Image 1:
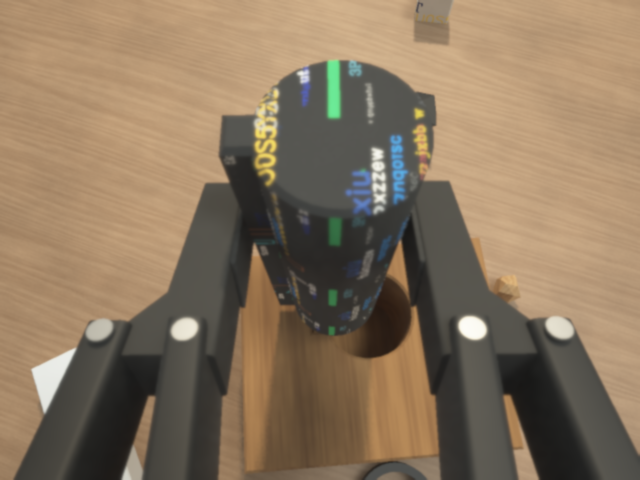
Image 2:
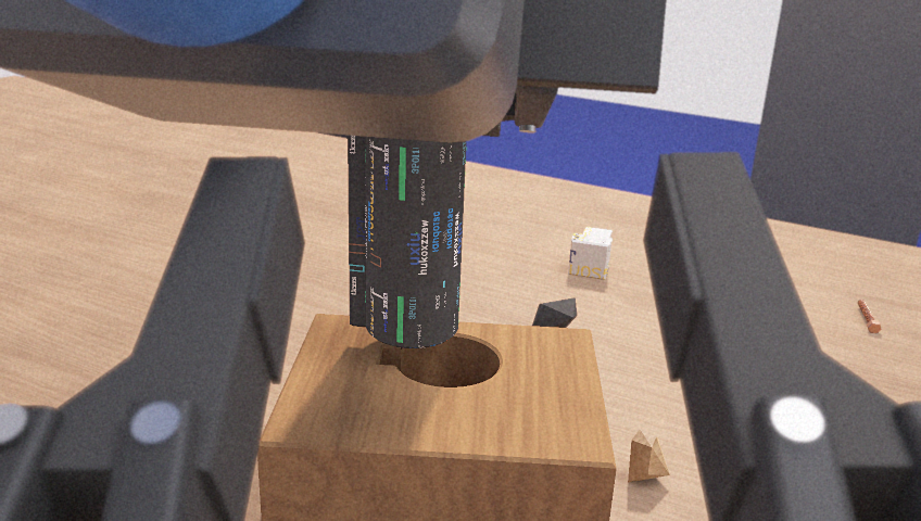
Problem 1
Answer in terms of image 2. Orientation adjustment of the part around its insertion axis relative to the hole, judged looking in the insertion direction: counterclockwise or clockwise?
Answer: counterclockwise

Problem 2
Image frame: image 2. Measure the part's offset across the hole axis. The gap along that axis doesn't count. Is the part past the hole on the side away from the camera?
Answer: Yes

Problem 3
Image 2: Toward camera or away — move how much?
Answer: 7.5 mm toward the camera.

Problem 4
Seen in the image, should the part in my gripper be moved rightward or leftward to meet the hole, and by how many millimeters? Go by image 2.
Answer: Rightward, 12.9 mm

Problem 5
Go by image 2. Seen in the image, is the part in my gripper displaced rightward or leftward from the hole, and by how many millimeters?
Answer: Leftward, 12.9 mm
